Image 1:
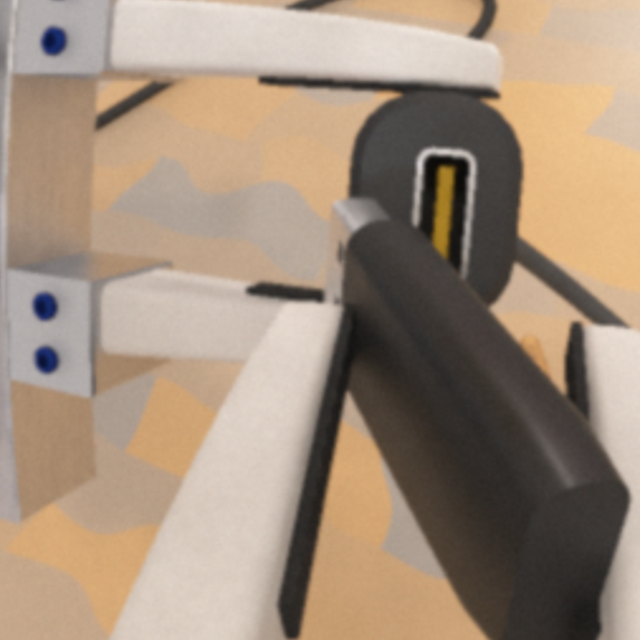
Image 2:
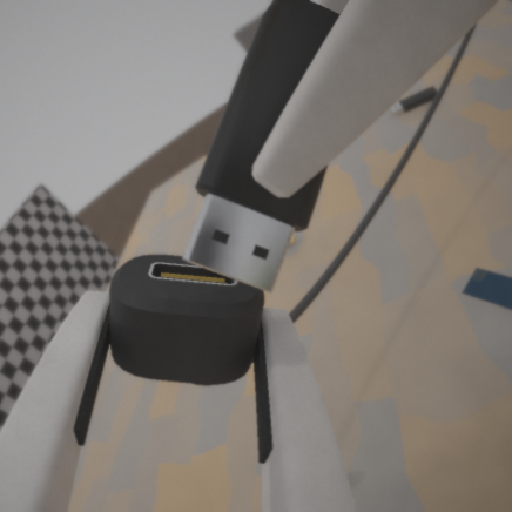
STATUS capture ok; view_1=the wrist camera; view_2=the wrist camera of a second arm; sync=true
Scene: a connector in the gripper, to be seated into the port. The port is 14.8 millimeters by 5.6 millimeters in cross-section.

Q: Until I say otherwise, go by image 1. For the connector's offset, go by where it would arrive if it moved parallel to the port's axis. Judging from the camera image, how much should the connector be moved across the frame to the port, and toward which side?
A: 10.2 mm toward the right
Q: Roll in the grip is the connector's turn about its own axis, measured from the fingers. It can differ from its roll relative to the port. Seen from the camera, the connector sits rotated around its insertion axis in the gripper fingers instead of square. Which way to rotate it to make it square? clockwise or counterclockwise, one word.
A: counterclockwise
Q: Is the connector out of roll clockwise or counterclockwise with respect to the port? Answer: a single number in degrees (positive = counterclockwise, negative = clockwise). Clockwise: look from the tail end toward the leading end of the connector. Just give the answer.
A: 0
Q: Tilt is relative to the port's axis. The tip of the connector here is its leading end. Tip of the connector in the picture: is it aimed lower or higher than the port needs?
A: higher
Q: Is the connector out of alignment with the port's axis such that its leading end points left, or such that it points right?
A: Left
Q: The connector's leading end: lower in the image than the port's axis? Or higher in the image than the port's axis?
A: Lower
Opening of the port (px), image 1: (442, 217)
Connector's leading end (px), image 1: (349, 259)
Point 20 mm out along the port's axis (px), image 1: (433, 238)
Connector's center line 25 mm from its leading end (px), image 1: (426, 376)
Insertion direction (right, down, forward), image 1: [0.01, -0.17, 0.99]
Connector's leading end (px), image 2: (226, 276)
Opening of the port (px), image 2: (193, 273)
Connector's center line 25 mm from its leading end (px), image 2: (278, 131)
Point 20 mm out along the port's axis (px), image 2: (204, 164)
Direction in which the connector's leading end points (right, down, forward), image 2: [-0.35, 0.94, 0.03]
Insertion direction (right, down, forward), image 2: [-0.08, 0.88, 0.46]
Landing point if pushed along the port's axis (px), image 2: (222, 304)
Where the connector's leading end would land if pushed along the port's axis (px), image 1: (355, 252)
